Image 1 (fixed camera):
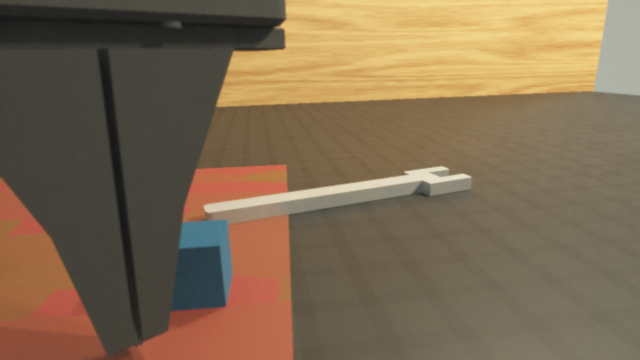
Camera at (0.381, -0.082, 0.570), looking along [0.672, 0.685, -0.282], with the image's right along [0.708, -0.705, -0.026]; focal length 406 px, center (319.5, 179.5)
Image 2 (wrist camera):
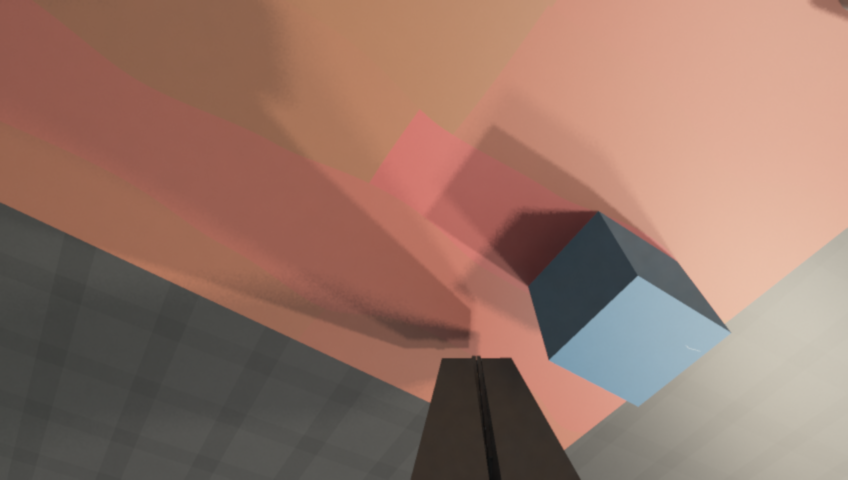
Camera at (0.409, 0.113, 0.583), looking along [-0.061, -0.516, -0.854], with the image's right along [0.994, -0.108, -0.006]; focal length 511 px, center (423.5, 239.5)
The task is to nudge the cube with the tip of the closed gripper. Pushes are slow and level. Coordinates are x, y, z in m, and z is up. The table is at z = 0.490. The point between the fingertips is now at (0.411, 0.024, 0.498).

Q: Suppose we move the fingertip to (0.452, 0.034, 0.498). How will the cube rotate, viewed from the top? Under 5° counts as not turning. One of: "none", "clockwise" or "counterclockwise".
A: counterclockwise
